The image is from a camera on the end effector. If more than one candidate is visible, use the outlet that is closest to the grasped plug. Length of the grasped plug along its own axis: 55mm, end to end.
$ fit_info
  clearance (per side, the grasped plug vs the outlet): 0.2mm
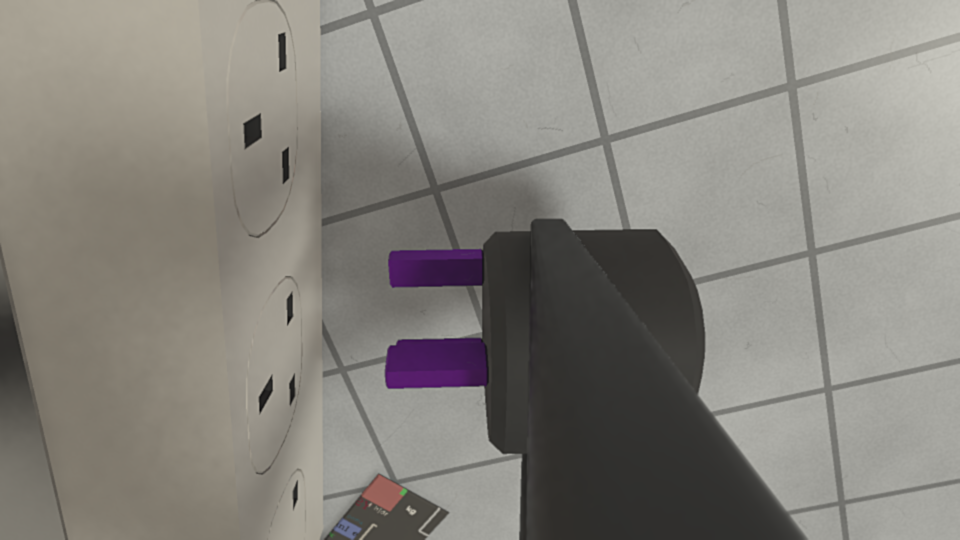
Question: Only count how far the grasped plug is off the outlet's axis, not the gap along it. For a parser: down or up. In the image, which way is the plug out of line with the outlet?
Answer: up
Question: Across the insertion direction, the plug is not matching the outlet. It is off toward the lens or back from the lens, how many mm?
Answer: Toward the lens, 15.5 mm.
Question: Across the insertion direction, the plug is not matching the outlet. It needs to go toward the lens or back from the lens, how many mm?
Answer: Back from the lens, 15.5 mm.
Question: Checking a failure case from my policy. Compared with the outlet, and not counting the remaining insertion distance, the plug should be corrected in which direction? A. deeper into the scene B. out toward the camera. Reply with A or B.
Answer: A
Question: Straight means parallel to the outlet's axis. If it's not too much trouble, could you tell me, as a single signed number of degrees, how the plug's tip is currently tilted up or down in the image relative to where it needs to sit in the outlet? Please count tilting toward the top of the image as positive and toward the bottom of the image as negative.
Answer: -7°
